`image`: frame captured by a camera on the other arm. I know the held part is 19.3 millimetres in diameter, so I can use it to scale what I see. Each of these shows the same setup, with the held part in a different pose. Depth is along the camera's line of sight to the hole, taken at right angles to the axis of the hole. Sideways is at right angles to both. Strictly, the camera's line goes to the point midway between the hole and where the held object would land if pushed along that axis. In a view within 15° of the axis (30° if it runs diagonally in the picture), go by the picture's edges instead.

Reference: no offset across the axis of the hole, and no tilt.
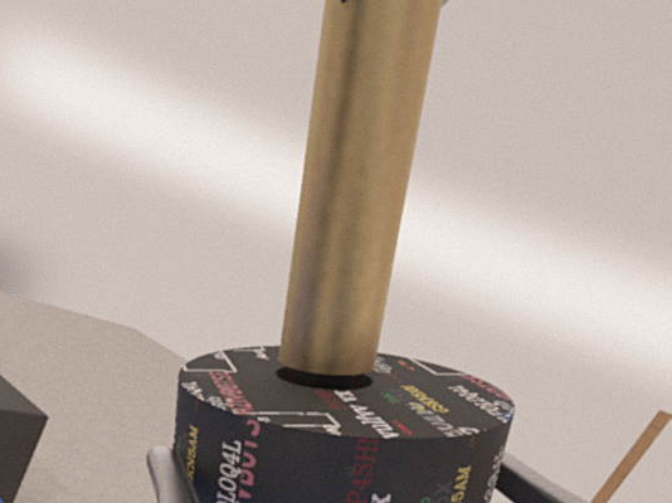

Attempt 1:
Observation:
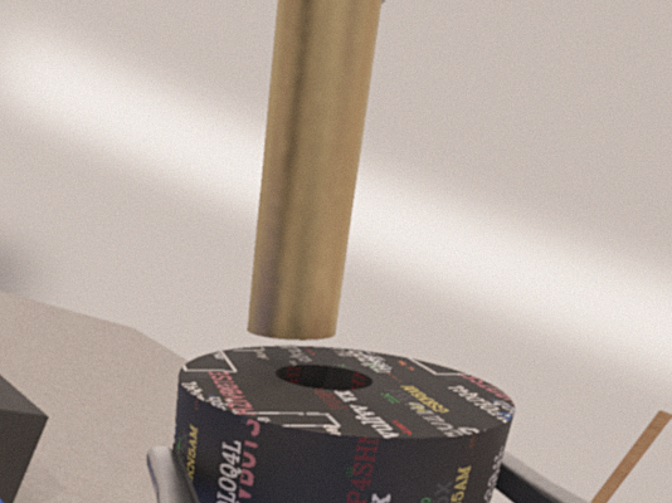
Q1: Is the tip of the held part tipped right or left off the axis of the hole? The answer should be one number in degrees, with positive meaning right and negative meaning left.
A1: 1

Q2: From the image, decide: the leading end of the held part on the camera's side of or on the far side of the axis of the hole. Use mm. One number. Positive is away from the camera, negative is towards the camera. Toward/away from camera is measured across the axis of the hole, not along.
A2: 10.8
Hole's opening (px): [323, 376]

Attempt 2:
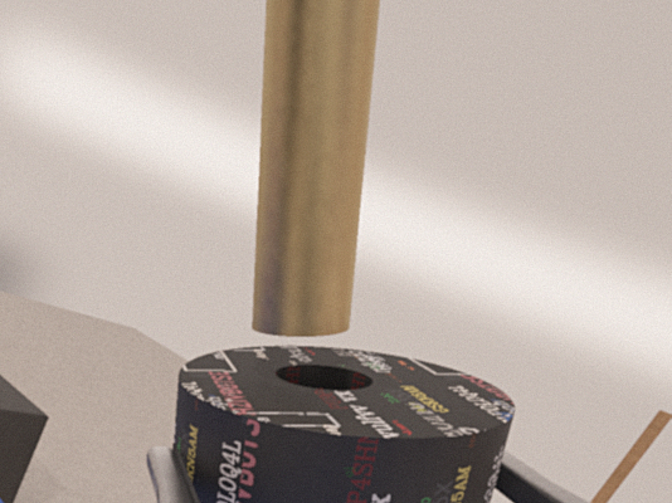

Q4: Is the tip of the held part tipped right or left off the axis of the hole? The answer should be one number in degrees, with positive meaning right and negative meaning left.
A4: 4

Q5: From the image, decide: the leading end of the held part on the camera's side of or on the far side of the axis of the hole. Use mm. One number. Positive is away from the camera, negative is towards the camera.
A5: -2.4
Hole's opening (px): [323, 376]

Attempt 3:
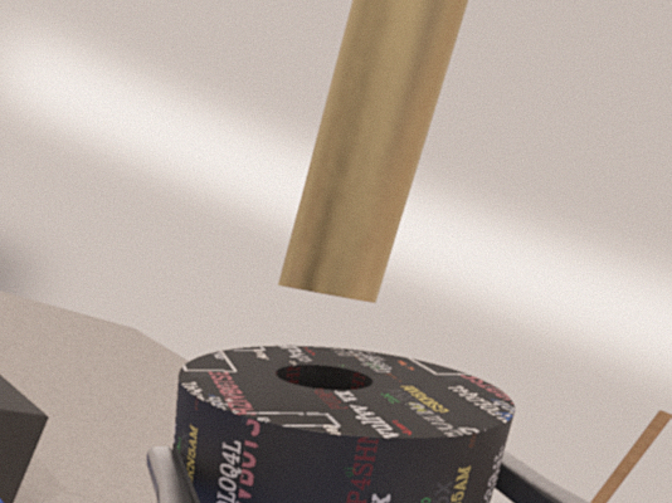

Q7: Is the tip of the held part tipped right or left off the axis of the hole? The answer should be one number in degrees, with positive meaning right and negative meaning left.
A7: -7

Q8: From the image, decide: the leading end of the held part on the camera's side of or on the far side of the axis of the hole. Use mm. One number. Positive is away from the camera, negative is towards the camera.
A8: -2.4
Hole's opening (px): [323, 376]

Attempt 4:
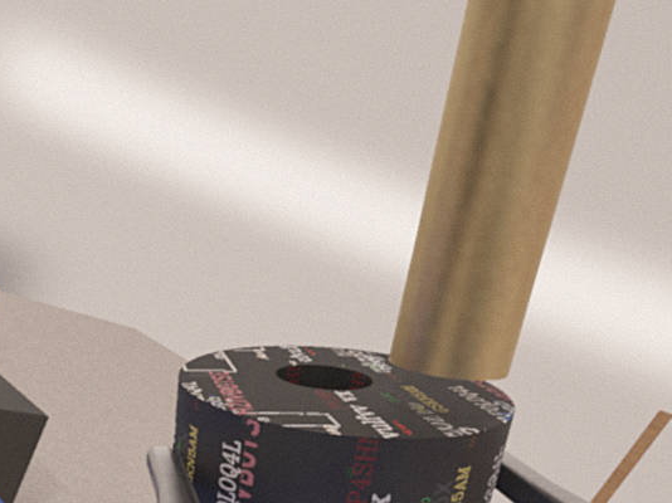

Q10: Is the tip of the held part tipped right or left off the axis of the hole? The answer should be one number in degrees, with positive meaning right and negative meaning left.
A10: -1

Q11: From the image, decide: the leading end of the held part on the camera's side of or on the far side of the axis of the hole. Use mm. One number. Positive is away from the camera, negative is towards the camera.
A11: -14.0
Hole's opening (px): [323, 376]

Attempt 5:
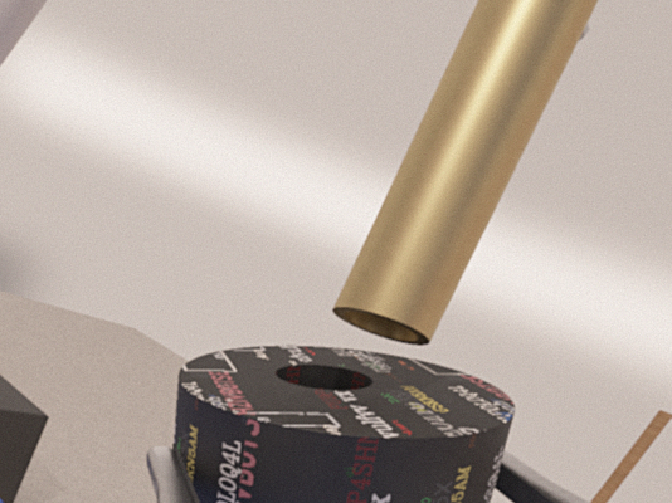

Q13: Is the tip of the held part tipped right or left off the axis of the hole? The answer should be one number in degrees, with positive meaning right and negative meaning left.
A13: -15

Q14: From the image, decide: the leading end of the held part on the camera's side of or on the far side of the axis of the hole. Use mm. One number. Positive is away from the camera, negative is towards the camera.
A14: -3.3
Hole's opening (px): [323, 376]

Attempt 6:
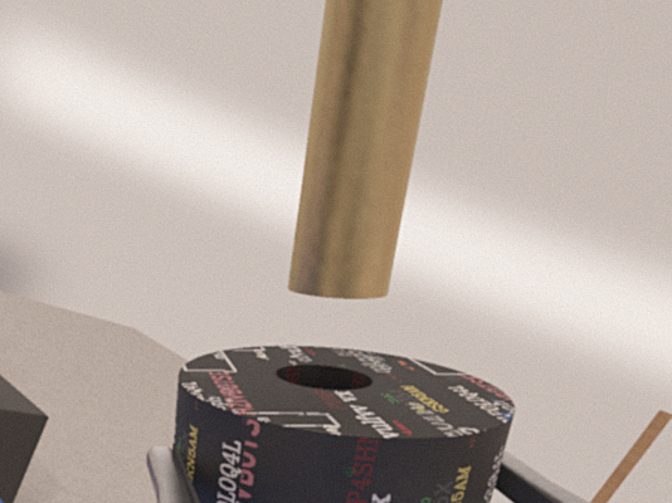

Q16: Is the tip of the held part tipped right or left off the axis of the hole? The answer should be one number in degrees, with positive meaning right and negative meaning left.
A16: 0

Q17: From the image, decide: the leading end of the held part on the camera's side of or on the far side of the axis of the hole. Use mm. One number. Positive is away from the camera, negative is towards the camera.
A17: 0.0
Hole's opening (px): [323, 376]

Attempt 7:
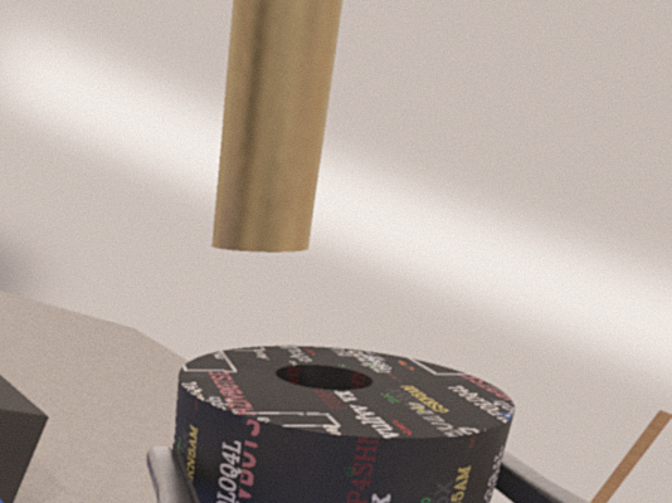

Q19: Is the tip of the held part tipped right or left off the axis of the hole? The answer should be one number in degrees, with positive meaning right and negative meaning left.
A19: 0
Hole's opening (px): [323, 376]
